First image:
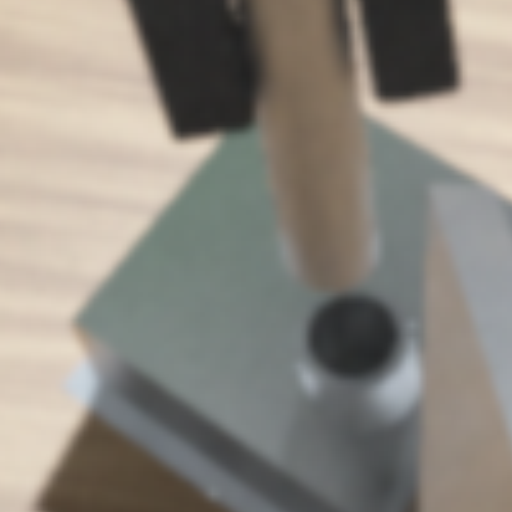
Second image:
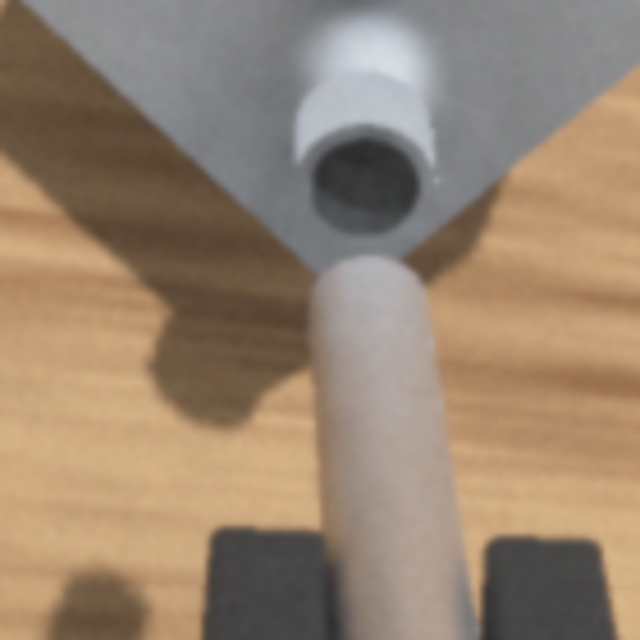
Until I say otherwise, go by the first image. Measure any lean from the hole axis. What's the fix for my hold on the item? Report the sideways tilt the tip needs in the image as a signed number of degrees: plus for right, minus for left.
2°
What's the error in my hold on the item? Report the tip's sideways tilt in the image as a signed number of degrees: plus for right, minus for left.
-2°
